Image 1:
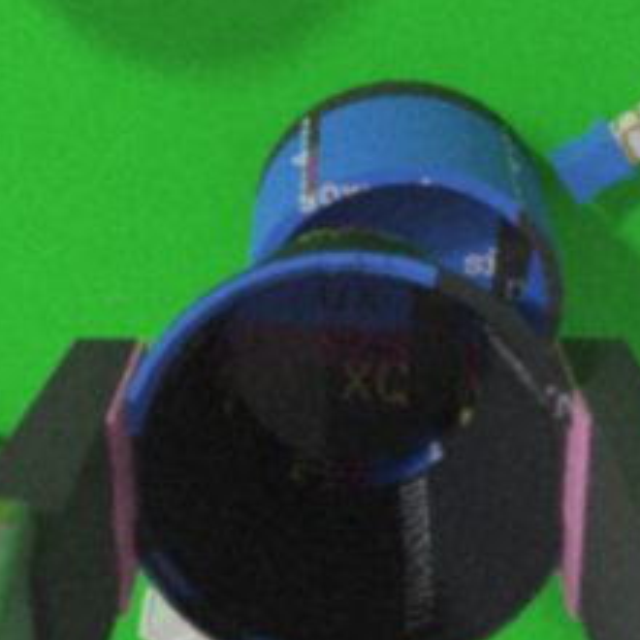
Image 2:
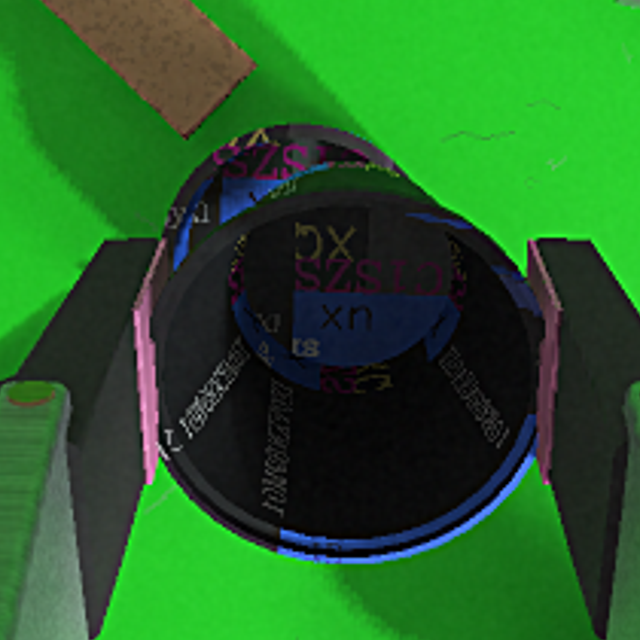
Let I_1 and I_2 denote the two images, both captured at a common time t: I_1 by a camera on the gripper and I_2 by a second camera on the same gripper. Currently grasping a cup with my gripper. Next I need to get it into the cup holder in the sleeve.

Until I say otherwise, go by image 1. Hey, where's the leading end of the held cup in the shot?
x=349, y=348

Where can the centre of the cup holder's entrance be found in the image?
x=404, y=310

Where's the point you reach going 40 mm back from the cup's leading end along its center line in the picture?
x=349, y=472

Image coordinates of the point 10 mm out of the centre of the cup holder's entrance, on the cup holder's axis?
x=407, y=350

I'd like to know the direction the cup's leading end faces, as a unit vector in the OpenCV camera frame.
[0.00, -0.36, 0.93]

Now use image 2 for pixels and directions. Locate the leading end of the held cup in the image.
x=347, y=268

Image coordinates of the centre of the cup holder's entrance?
x=298, y=264

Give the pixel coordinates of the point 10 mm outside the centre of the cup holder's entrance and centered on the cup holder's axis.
x=295, y=271

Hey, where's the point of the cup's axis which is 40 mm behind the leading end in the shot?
x=347, y=383

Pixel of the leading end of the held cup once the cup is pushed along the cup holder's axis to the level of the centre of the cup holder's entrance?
x=347, y=262

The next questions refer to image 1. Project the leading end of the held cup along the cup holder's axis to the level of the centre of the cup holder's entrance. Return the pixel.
x=348, y=312

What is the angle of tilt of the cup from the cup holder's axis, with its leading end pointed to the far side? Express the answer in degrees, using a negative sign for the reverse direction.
14

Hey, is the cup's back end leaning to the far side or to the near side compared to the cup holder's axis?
Near side

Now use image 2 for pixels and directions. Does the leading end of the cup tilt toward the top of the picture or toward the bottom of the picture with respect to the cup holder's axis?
Up

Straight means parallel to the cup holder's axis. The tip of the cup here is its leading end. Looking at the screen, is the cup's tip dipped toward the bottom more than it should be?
No
